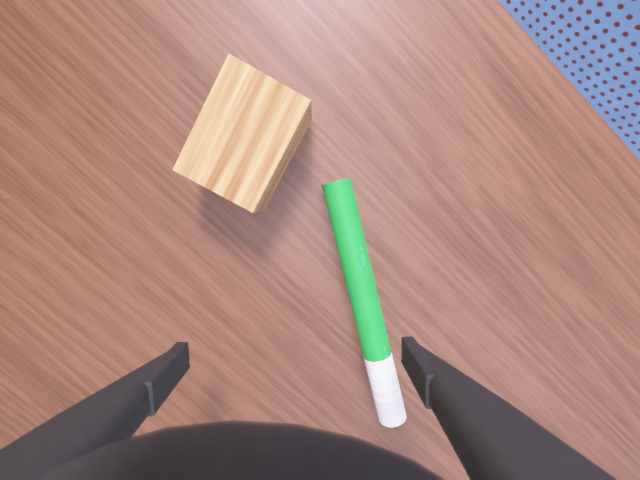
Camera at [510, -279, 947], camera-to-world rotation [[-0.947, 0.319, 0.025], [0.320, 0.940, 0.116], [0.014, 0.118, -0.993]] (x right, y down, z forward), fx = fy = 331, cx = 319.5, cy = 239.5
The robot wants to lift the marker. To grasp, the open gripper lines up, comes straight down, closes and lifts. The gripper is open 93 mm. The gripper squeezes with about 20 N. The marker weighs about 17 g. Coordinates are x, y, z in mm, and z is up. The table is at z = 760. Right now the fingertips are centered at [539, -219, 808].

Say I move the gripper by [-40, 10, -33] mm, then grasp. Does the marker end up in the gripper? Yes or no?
No

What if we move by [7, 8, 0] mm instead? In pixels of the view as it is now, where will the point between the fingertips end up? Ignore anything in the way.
[285, 372]

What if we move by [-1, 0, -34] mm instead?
[301, 323]

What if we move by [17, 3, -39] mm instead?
[273, 334]
